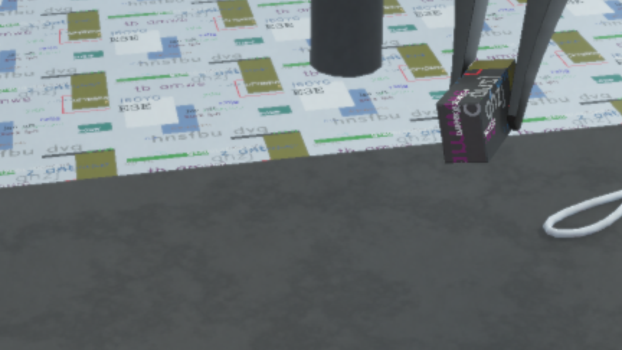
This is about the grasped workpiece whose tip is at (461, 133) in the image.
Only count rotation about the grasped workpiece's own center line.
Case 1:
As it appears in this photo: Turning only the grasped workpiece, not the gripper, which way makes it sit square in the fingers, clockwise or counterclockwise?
clockwise
